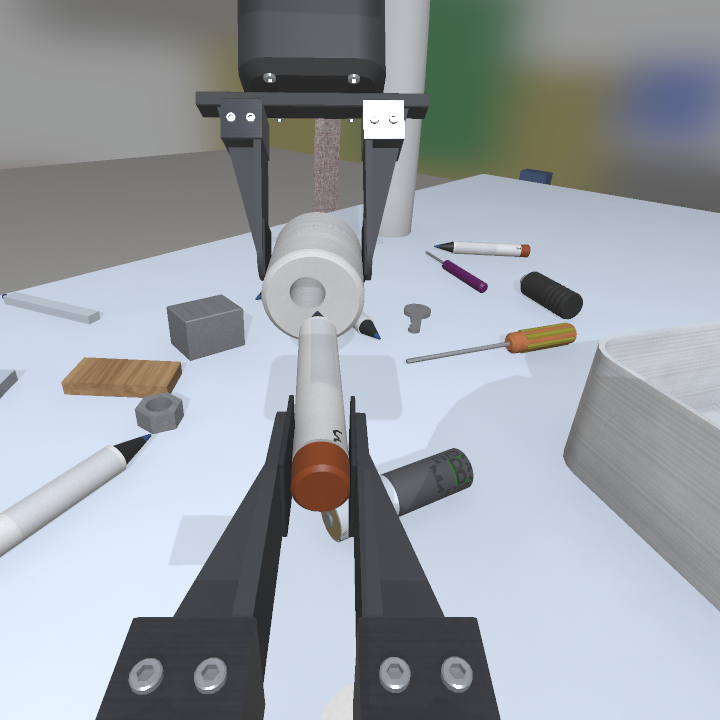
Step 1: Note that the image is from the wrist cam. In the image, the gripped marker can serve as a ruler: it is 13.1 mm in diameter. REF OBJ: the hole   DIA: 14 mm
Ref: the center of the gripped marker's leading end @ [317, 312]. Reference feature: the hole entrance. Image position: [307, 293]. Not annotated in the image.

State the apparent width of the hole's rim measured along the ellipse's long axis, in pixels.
36 px
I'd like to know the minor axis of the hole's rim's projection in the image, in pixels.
32 px
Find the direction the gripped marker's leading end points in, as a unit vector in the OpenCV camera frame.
[-0.08, -0.46, 0.88]
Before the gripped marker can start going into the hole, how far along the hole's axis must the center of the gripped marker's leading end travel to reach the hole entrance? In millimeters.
8 mm
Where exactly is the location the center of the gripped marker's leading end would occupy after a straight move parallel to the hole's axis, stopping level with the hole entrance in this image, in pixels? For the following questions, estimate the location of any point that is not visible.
[318, 302]
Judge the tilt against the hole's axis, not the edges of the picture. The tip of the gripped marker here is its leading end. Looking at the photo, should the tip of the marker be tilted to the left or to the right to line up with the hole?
To the right.
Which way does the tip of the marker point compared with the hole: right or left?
Left
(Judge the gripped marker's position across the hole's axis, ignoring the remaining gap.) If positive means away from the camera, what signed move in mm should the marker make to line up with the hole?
-3 mm
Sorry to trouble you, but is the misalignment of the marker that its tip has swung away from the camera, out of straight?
Yes
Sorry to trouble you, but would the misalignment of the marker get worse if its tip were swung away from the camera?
Yes
